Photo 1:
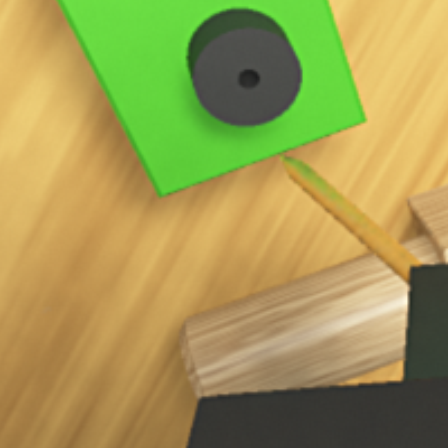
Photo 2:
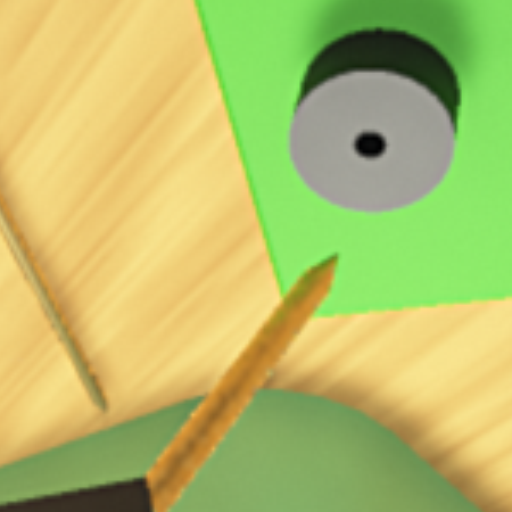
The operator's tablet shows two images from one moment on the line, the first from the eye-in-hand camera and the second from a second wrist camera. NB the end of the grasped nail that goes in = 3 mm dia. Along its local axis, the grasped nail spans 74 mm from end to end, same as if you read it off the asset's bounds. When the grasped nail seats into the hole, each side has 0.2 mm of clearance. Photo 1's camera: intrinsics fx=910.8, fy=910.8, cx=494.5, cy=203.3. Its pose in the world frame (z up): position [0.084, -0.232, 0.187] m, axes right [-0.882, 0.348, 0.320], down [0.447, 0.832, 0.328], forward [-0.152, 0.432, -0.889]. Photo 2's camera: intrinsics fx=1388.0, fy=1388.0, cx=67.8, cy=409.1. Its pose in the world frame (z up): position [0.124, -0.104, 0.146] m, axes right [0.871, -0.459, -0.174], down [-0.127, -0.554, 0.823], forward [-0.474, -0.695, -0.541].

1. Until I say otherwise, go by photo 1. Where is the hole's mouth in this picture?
(248, 78)
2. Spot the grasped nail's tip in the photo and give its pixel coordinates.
(281, 156)
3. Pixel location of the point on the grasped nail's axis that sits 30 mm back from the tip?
(403, 263)
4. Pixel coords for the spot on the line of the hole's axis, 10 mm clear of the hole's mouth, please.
(259, 107)
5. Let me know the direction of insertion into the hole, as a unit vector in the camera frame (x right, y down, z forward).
[-0.37, -0.52, 0.77]
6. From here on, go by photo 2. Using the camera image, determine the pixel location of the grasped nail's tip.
(337, 255)
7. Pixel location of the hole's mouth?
(370, 144)
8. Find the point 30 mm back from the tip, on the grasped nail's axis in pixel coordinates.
(176, 468)
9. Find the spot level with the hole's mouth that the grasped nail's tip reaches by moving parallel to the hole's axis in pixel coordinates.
(362, 126)
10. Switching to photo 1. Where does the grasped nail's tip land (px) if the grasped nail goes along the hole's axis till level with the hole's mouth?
(255, 90)
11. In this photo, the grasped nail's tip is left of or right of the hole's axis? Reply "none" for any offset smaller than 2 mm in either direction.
none
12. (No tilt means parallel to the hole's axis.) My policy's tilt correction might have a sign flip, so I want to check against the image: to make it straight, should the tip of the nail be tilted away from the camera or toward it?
The tip should be tilted away from the camera.
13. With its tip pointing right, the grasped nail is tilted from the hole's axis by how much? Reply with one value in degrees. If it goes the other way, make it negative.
-16
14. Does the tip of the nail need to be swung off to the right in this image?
Yes.
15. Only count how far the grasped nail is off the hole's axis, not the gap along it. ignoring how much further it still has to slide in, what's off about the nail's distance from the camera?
it's too far
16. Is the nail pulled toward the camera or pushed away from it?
pushed
